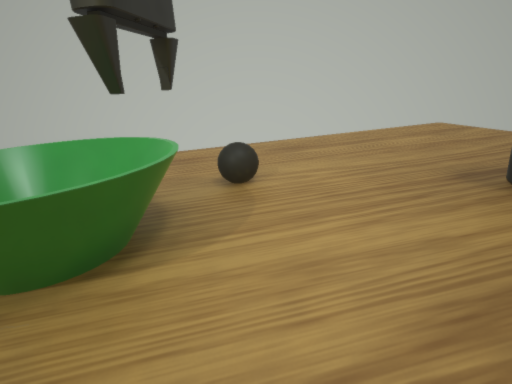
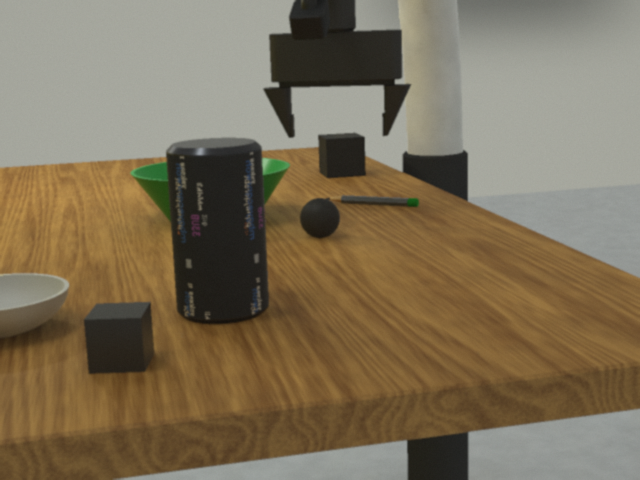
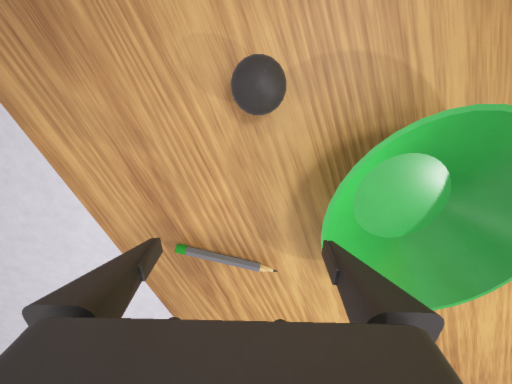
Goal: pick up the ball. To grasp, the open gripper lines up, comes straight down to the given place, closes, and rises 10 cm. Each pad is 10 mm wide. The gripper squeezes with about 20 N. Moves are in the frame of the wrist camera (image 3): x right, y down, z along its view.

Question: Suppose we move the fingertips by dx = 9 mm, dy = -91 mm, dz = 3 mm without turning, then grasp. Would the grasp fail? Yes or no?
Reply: Yes

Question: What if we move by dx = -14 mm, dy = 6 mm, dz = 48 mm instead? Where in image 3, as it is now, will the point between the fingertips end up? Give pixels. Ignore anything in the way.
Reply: (227, 238)

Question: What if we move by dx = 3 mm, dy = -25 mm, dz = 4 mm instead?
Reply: (247, 200)

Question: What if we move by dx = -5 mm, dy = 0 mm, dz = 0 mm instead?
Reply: (232, 245)

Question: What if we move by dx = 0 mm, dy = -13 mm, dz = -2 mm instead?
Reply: (241, 223)
